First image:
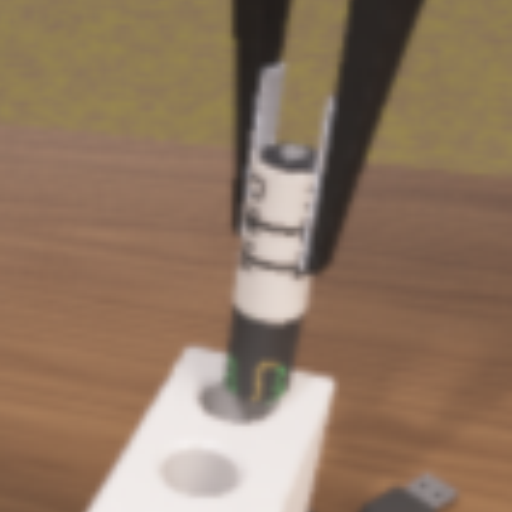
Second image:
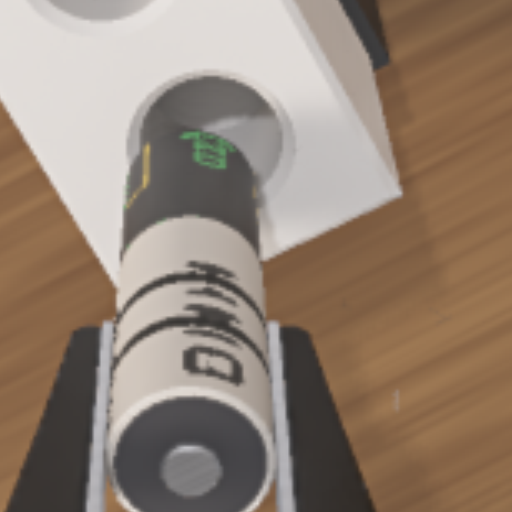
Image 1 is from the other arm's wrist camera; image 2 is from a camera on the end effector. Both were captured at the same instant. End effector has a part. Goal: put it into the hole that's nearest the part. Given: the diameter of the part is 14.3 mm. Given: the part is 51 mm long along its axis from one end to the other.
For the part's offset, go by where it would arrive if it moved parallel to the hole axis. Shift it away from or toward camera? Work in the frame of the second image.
Toward
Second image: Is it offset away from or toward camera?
Away
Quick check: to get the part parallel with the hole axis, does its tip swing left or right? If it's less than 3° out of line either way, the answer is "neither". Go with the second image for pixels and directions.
neither
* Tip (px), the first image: (256, 383)
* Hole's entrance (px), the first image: (236, 397)
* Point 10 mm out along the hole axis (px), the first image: (242, 358)
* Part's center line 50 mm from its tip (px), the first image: (292, 157)
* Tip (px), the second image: (190, 187)
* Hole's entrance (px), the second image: (211, 147)
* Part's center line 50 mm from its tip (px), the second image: (190, 464)
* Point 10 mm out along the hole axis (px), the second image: (212, 189)
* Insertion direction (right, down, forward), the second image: [0.00, -0.28, 0.96]
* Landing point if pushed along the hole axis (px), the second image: (190, 172)
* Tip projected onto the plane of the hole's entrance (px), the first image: (254, 397)
